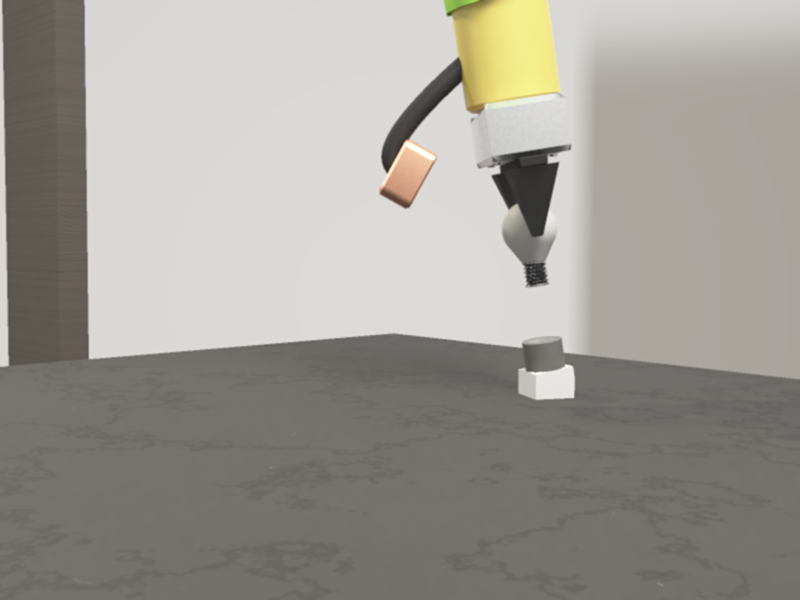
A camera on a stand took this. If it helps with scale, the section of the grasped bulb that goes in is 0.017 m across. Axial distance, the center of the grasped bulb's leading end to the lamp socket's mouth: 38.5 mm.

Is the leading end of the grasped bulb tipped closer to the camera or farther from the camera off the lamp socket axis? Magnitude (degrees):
Closer, 1°
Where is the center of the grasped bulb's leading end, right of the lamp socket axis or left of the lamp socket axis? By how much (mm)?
Right, 2 mm
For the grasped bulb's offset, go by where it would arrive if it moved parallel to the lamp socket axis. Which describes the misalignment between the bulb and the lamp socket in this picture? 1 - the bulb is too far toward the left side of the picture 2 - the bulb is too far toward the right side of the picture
2
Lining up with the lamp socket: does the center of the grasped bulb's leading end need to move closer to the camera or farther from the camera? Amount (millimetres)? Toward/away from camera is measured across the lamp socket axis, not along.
Hard to tell from this view: probably between 2 mm closer and 15 mm farther. I'd look again from closer, or from another side.
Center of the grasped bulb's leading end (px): (537, 285)
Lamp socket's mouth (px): (541, 340)
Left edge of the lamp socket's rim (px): (528, 341)
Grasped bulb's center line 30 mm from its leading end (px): (531, 241)
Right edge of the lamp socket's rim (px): (554, 338)
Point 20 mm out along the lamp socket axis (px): (537, 311)
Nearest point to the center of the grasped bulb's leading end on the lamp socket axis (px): (534, 285)
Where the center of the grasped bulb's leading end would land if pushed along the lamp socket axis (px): (544, 341)
